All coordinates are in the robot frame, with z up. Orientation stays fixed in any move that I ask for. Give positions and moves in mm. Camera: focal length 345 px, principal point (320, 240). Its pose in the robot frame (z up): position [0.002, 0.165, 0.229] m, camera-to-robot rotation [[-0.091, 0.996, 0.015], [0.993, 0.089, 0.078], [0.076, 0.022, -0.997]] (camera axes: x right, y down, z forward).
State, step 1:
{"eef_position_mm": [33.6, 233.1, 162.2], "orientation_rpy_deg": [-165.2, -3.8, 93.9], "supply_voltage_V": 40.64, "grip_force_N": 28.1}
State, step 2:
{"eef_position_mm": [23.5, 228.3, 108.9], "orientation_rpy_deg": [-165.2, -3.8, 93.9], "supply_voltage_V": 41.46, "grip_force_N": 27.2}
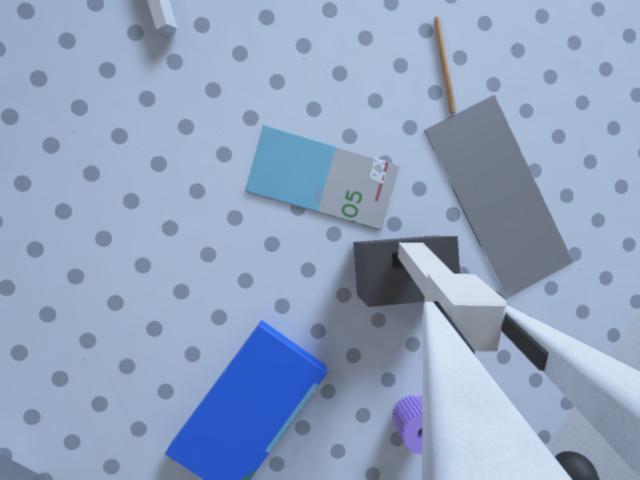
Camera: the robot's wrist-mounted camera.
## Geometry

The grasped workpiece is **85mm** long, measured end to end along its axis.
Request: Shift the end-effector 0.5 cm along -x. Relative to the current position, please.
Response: [-5.0, 0.0, 0.0]
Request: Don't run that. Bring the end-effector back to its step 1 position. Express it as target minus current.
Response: [10.1, 4.8, 53.3]
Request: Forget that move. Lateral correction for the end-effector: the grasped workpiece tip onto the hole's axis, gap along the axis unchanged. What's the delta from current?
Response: [6.2, -2.2, 0.0]
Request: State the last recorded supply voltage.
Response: 41.46 V
